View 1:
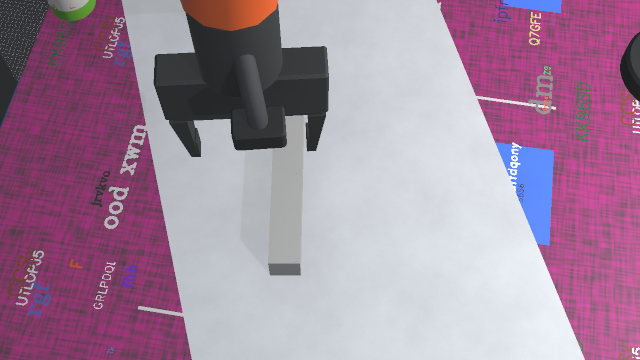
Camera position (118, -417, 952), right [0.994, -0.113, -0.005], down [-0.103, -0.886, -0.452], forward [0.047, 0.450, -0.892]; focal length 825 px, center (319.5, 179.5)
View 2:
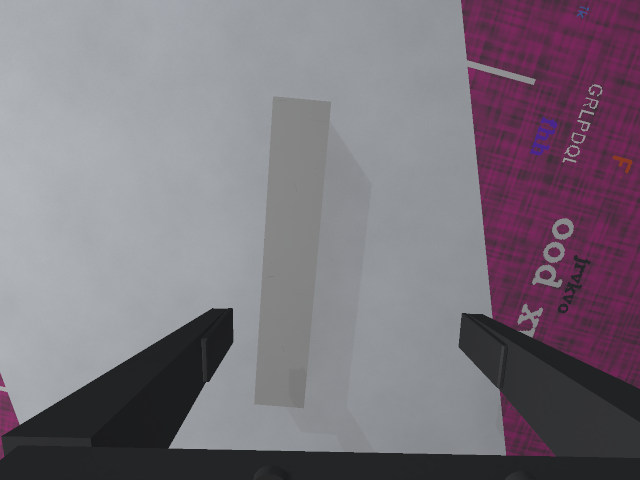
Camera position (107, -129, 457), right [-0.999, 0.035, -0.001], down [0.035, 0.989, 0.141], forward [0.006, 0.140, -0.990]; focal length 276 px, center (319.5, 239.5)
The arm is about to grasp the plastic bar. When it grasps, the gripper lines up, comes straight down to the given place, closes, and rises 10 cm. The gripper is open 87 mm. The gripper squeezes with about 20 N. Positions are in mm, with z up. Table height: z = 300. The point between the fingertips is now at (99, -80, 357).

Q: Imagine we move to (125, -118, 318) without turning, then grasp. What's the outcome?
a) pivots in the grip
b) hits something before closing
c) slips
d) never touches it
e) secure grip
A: e
